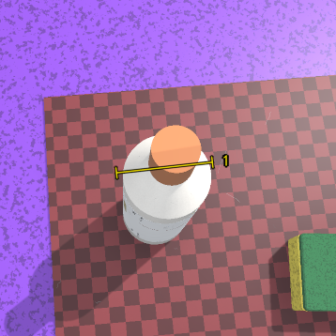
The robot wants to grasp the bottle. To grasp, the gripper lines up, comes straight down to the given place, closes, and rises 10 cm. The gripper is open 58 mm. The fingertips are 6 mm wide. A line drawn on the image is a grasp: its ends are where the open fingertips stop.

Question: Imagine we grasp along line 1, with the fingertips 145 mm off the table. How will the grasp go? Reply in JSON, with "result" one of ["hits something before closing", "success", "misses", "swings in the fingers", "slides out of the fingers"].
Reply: {"result": "success"}
